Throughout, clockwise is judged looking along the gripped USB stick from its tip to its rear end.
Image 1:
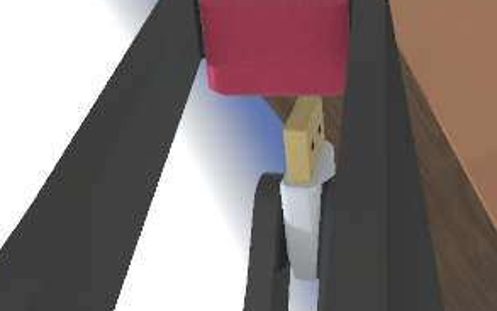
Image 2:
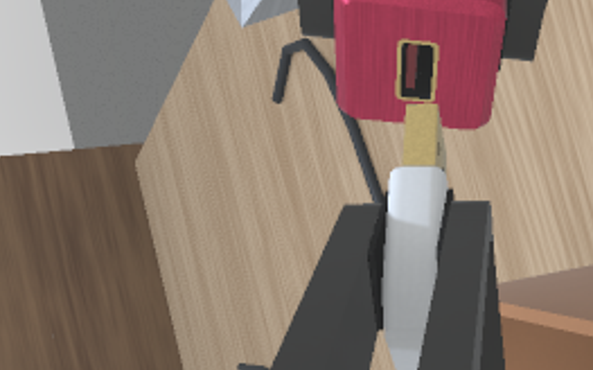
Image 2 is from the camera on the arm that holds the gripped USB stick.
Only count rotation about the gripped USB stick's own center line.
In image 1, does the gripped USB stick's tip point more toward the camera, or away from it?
toward

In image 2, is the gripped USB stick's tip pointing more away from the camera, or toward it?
away
